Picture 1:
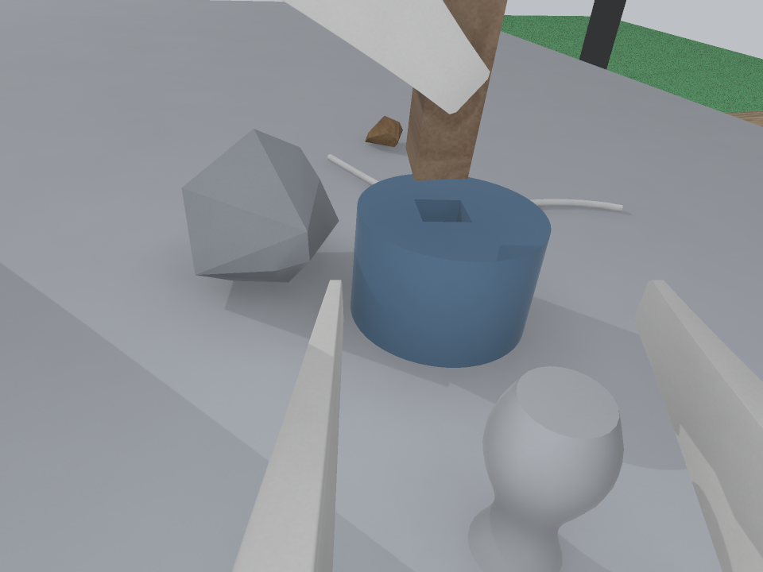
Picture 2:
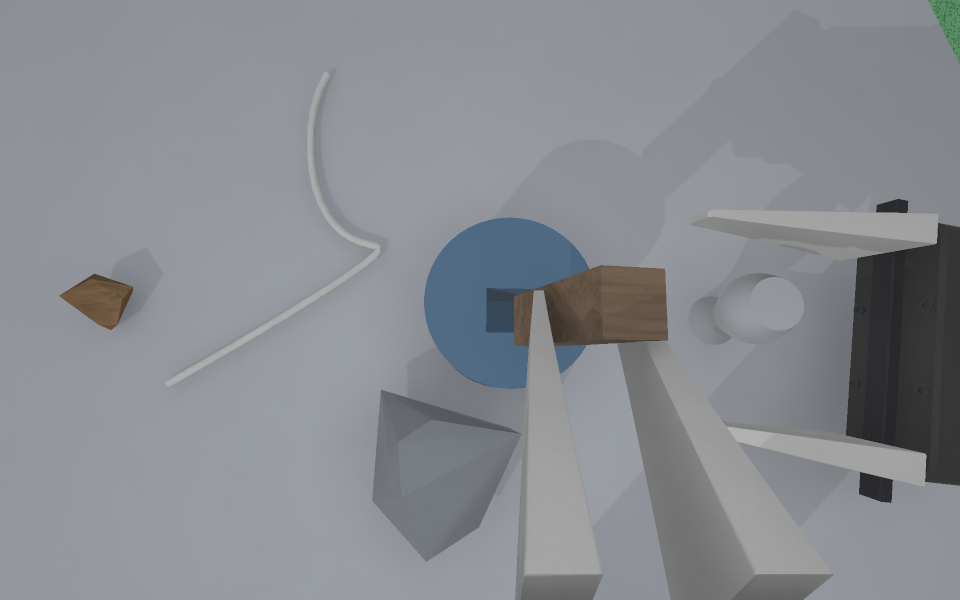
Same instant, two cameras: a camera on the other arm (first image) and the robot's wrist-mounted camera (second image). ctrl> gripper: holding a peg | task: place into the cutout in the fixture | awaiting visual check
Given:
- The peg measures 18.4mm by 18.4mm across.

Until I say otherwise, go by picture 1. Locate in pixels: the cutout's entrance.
(442, 210)

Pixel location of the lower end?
(435, 163)

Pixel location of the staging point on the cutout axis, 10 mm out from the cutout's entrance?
(446, 186)

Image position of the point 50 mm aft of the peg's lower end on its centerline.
(460, 17)

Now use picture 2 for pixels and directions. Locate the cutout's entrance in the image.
(508, 310)

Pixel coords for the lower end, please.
(537, 321)

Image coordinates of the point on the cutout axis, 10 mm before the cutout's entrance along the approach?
(510, 306)

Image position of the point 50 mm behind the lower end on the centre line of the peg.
(604, 308)

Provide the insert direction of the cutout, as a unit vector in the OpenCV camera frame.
[-0.02, 0.17, 0.99]

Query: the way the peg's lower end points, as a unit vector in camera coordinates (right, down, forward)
[-0.27, 0.11, 0.96]

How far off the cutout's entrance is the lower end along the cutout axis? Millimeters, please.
22.5 mm

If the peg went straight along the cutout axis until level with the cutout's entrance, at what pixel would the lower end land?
(529, 328)

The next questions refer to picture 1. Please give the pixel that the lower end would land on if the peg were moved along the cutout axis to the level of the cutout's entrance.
(427, 221)

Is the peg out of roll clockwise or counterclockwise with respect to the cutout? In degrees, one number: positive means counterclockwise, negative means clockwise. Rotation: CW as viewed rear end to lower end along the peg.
1

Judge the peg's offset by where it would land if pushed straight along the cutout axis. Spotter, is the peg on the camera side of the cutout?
Yes

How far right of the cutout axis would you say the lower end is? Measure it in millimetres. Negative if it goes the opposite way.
-4.8

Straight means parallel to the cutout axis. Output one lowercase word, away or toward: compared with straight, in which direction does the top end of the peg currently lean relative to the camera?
toward

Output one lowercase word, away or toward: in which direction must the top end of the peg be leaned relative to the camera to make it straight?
away

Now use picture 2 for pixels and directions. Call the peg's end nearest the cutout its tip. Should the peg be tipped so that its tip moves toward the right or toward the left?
Its tip should move toward the right.

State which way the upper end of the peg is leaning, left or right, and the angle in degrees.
Right, 14 degrees
